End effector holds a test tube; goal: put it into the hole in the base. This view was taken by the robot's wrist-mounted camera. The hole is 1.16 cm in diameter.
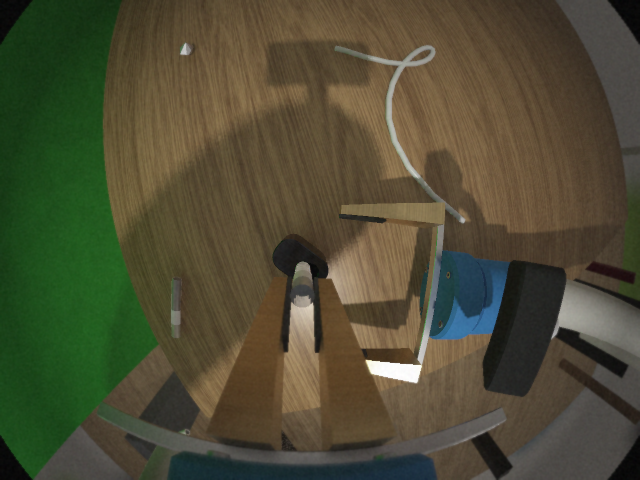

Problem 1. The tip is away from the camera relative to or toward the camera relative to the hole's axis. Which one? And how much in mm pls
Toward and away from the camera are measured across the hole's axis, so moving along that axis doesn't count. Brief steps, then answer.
Tip at (302, 268), hole at (309, 272)
Gap along the axis ≈ 2.0 mm
Pushed straight in, it lands at (303, 268)
Its miss has a component of 3.7 px toward the camera
Scale that way ≈ 1.36 px/mm
Offset = 3.7 / 1.36 = 2.7 mm
=> toward, 2.7 mm

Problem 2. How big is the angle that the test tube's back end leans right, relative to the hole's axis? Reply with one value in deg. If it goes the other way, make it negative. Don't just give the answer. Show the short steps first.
Tip at (302, 268)
50 mm back along its center line: (302, 286)
If it were straight, that would be at (299, 294)
The difference has a component of 2.4 px right
At about 2.04 px/mm, that's 2.4 / 2.04 = 1.2 mm
Its back end leans asin(1.2 / 50) = 1° that way, so its tip points left
=> 1

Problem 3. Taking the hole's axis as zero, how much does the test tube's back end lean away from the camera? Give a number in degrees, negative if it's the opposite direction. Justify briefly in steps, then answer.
Tip at (302, 268)
50 mm back along its center line: (302, 286)
If it were straight, that would be at (299, 294)
The difference has a component of 7.7 px toward the camera
At about 1.9 px/mm, that's 7.7 / 1.9 = 4.1 mm
Its back end leans asin(4.1 / 50) = 5° that way, so its tip points away from the camera
=> -5
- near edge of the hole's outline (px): (310, 264)
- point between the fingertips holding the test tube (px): (302, 286)
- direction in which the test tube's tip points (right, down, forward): [-0.07, -0.05, 1.00]
